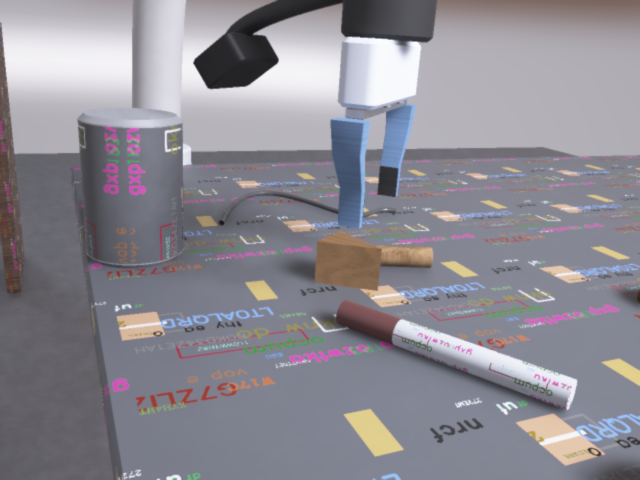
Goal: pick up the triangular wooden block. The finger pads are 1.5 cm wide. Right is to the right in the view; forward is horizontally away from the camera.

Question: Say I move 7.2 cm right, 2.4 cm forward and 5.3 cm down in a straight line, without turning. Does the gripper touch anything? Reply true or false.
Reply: false
